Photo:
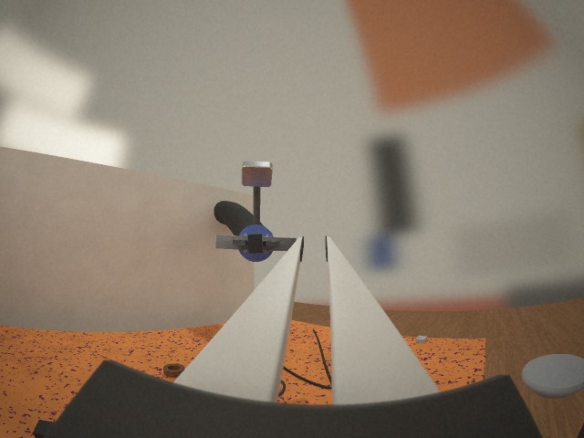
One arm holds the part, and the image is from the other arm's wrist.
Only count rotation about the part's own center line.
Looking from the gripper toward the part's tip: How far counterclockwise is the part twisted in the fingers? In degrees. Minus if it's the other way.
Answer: -5
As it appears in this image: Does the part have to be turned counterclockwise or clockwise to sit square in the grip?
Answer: clockwise
